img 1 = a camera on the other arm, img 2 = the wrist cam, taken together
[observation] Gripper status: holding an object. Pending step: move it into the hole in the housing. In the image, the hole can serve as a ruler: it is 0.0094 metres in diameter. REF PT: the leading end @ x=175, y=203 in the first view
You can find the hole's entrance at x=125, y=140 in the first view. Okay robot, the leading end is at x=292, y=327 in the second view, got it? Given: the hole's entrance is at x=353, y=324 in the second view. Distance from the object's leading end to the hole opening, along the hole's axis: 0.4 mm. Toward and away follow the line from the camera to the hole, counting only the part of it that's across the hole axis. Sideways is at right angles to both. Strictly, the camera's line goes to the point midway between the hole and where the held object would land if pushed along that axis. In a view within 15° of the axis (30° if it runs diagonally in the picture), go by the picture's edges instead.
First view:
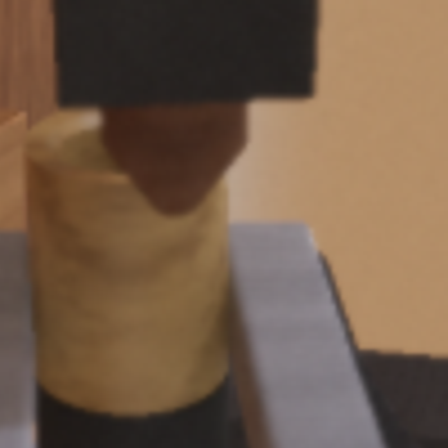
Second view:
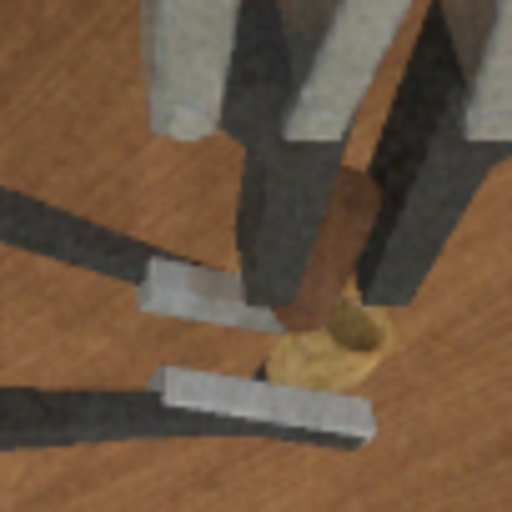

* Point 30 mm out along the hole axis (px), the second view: x=458, y=209
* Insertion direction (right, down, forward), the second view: [-0.25, 0.57, 0.78]
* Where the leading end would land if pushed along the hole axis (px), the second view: x=291, y=328
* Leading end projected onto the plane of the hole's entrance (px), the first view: x=175, y=209
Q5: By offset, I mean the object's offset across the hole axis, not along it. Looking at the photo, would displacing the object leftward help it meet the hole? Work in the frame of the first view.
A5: Yes
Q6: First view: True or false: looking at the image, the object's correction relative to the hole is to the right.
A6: False
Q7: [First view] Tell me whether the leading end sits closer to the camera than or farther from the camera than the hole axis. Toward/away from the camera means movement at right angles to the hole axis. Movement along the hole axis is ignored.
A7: Closer
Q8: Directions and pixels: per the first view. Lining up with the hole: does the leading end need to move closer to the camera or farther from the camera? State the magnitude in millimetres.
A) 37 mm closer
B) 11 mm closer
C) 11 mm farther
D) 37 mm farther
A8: C
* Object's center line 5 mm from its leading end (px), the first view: x=174, y=139
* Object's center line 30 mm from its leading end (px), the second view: x=343, y=204
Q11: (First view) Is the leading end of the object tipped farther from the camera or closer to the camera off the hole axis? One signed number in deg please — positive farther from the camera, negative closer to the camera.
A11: 12
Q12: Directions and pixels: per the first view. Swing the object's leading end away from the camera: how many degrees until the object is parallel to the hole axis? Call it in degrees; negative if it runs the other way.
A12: -12
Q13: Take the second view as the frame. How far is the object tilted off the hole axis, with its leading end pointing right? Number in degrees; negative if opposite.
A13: 10
